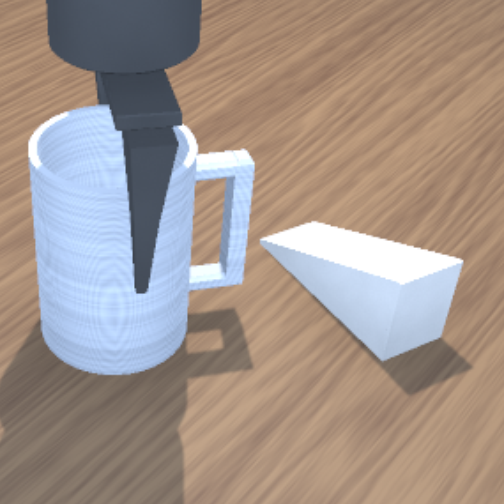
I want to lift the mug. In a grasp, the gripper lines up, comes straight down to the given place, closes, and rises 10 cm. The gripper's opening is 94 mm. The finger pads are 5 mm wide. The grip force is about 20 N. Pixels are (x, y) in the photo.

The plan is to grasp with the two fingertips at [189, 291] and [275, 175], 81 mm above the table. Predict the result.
The fingers miss it, and close on air.
